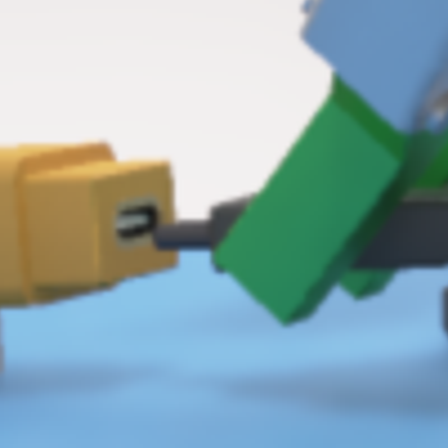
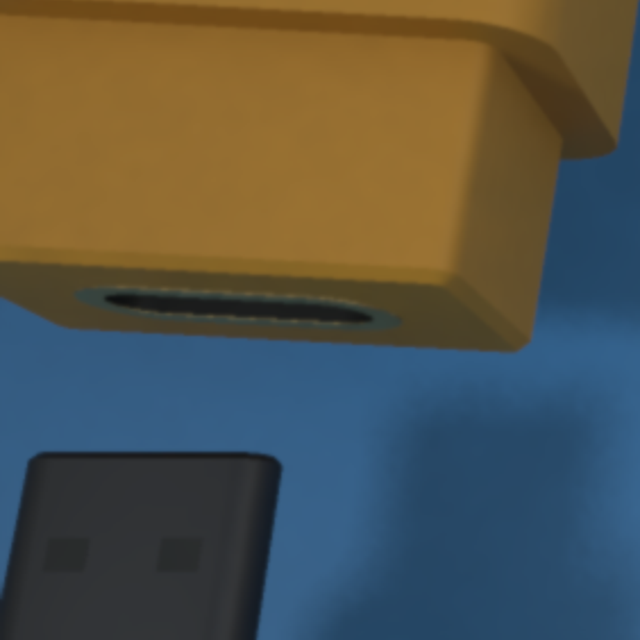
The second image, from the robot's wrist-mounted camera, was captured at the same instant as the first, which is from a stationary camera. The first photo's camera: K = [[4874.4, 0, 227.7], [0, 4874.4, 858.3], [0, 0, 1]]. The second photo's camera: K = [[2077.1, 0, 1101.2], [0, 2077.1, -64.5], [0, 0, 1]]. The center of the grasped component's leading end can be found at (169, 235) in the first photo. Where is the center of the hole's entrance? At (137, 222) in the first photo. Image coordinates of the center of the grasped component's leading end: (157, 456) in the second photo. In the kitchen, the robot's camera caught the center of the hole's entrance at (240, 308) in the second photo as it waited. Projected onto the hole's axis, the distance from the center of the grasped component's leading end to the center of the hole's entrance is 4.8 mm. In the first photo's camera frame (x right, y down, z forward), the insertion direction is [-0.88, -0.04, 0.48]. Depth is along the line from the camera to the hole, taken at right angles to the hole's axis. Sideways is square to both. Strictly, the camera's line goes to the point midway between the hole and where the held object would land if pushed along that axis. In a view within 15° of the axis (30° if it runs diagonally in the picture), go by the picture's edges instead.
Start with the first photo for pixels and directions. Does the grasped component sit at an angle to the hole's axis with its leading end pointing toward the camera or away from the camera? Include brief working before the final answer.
If it were straight, the grasped component would be seen about 61° from end-on
It's seen about 64° from end-on
Its back end leans 64 - 61 = 3° away from the camera, so its leading end points toward the camera
=> toward
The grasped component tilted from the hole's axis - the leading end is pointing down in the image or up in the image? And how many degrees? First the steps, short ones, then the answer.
Leading end at (169, 235)
20 mm back along its center line: (347, 230)
If it were straight, that would be at (343, 231)
The difference has a component of 0.9 px up in the image
At about 10.06 px/mm, that's 0.9 / 10.06 = 0.1 mm
Its back end leans asin(0.1 / 20) = 0° that way
=> 0 deg
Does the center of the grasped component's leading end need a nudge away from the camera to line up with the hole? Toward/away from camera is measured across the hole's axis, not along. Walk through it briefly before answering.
The first photo: leading end at (169, 235), hole at (137, 222)
The second photo: leading end at (157, 456), hole at (240, 308)
Let g be the gap along the axis, d the offset away from the first photo's camera, and s the offset downward in the first photo
s ≈ 1.4 mm
In the first photo it looks 3.2 mm out along the axis: 0.87 g + 0.49 d = 3.2
In the second photo it looks -1.6 mm across the axis (right is positive): 0.96 d + 0.28 s = -1.6
Solving: g = 4.8 mm, d = -2.1 mm
=> yes
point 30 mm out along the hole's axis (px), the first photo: (398, 215)
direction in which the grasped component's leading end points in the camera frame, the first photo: [-0.90, -0.03, 0.43]
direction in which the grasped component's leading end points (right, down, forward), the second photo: [0.00, -0.92, 0.39]
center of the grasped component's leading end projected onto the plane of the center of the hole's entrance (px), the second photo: (189, 312)
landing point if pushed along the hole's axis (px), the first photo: (128, 236)
